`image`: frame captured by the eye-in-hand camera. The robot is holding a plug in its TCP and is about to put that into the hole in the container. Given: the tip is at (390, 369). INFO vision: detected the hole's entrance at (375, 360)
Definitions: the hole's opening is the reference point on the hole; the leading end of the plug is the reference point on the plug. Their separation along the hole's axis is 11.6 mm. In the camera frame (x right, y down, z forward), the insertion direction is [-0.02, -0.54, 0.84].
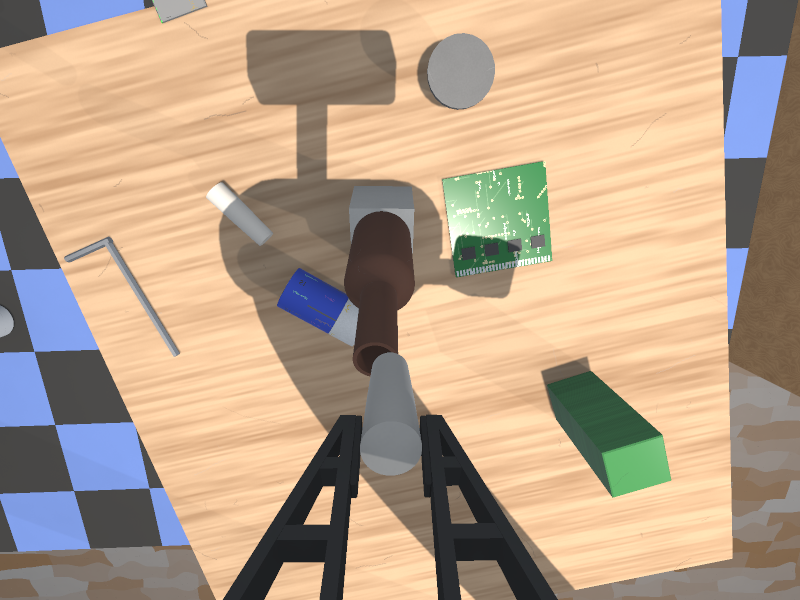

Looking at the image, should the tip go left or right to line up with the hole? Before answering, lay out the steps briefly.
Tip at (390, 369), hole at (375, 360)
Gap along the axis ≈ 11.6 mm
Pushed straight in, it lands at (390, 344)
Its miss has a component of 14.3 px right
Scale that way ≈ 3.08 px/mm
Offset = 14.3 / 3.08 = 4.6 mm
Final answer: Left
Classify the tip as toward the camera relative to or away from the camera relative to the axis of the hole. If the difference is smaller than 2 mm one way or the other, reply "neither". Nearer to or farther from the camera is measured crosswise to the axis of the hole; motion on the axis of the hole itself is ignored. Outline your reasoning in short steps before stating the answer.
Tip at (390, 369), hole at (375, 360)
Gap along the axis ≈ 11.6 mm
Pushed straight in, it lands at (390, 344)
Its miss has a component of 16.0 px toward the camera
Scale that way ≈ 2.37 px/mm
Offset = 16.0 / 2.37 = 6.8 mm
Final answer: Toward
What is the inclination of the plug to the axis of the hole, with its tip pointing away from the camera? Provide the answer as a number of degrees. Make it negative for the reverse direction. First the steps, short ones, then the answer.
If it were straight, the plug would be seen about 43° from end-on
It's seen about 25° from end-on
Its rear end leans 43 - 25 = 18° toward the camera, so its tip points away from the camera
Final answer: 18
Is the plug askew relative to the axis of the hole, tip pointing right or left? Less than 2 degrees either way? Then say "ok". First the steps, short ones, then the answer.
Tip at (390, 369)
30 mm back along its center line: (390, 426)
If it were straight, that would be at (389, 457)
The difference has a component of 0.1 px left
At about 4.37 px/mm, that's 0.1 / 4.37 = 0.0 mm
Its rear end leans asin(0.0 / 30) = 0° that way
Final answer: ok
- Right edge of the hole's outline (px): (394, 360)
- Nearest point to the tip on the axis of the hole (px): (374, 385)
